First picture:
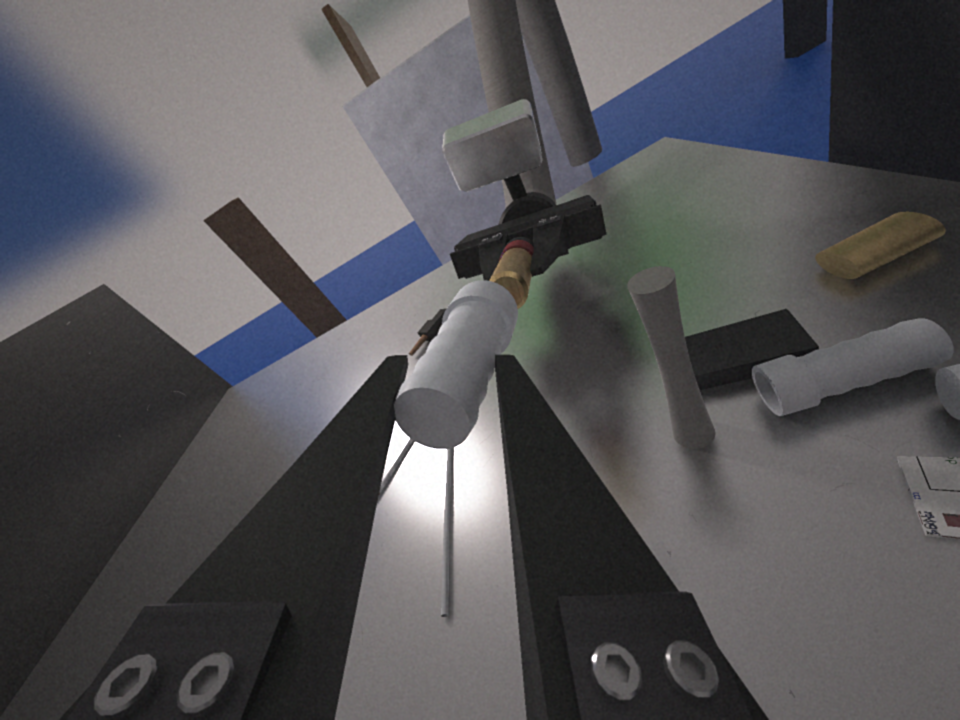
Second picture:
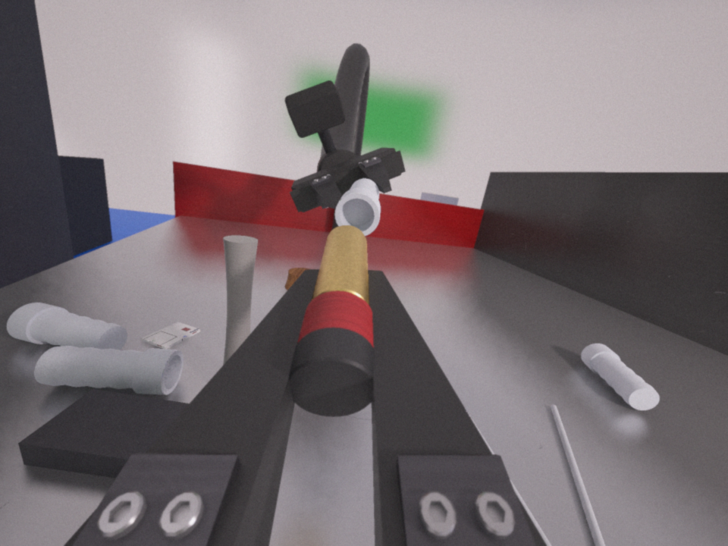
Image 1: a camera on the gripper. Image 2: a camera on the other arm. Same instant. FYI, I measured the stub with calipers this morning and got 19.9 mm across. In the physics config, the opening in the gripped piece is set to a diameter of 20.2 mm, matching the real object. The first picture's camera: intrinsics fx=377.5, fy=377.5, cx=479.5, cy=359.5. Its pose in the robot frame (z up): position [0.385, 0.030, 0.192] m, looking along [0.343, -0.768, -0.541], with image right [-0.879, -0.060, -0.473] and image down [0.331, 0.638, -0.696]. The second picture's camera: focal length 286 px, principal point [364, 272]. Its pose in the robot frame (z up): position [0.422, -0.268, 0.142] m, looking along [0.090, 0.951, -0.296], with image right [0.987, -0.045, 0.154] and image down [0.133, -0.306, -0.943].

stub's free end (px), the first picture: [506, 293]
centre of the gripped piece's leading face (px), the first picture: [485, 311]
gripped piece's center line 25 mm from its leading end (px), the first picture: [470, 342]
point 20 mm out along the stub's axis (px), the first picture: [501, 307]
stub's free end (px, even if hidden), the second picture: [346, 242]
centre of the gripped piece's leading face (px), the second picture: [357, 215]
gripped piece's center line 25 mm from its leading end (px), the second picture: [360, 205]
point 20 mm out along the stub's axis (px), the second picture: [348, 227]
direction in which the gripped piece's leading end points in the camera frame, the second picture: [-0.07, 0.46, -0.89]
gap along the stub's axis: 29.9 mm
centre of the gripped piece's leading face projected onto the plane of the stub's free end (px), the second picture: [356, 236]
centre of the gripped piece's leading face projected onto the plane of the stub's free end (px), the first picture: [495, 289]
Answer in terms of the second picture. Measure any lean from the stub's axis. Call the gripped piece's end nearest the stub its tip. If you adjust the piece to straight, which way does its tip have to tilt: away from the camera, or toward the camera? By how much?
Away from the camera, 3.4 degrees
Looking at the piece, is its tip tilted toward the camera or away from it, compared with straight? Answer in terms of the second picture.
toward
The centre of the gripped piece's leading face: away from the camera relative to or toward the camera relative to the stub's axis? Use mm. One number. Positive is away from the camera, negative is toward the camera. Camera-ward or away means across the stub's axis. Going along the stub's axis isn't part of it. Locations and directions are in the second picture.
-3.4
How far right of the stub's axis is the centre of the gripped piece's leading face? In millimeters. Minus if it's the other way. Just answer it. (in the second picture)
4.5
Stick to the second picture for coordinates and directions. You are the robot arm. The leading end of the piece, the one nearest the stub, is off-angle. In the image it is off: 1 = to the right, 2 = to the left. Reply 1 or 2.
2
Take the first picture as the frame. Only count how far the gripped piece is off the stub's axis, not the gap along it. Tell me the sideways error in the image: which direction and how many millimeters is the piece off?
Left, 5.7 mm
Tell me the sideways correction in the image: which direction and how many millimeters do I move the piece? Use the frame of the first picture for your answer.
Right, 5.7 mm
